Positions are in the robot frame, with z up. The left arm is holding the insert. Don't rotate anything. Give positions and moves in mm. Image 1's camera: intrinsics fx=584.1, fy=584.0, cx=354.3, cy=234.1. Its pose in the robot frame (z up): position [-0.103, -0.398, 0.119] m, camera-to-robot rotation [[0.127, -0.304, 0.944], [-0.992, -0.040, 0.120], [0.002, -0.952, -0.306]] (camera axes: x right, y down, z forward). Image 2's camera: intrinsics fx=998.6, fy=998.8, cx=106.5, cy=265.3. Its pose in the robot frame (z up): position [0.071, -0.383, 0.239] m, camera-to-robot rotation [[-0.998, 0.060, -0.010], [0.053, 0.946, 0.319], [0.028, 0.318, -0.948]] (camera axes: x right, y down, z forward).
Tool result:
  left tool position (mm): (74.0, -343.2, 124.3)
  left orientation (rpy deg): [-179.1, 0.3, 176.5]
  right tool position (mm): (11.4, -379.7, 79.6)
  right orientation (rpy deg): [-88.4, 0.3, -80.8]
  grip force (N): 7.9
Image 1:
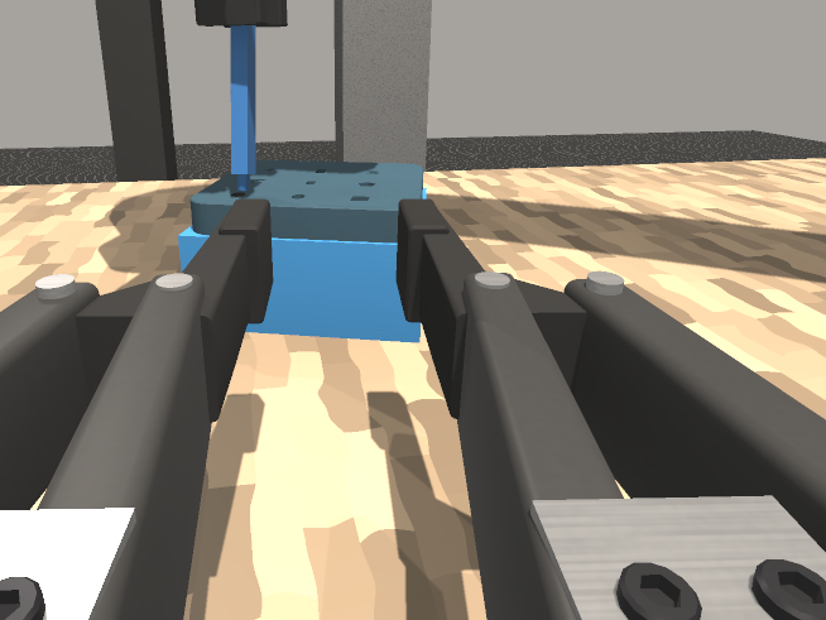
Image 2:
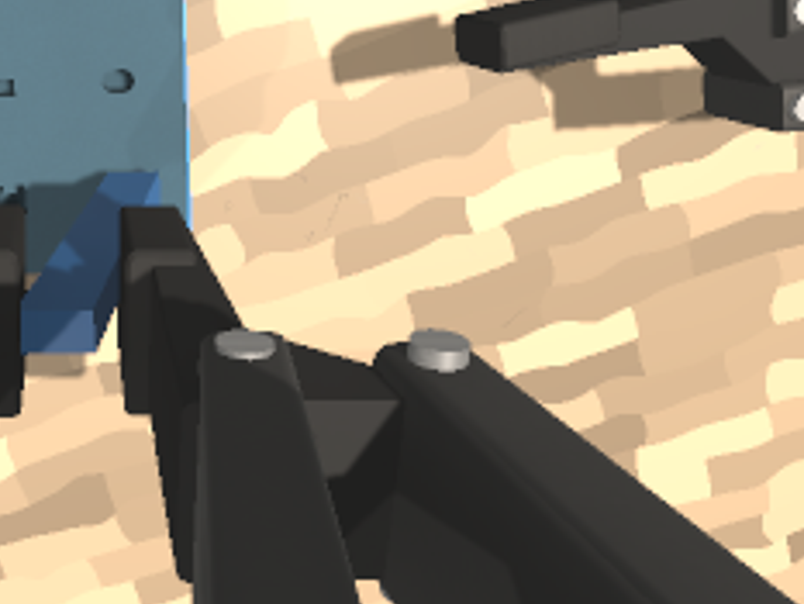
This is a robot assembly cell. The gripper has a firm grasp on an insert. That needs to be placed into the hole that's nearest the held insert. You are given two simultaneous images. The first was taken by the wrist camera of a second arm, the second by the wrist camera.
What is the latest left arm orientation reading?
[-179.1, 0.3, 176.5]
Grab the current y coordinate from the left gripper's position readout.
-343.2 mm
